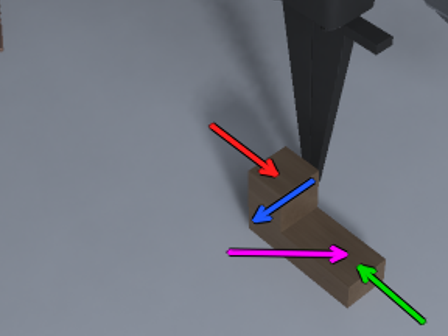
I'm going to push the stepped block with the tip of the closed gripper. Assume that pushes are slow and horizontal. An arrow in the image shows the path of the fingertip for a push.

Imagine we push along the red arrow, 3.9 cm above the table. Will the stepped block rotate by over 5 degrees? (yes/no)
no
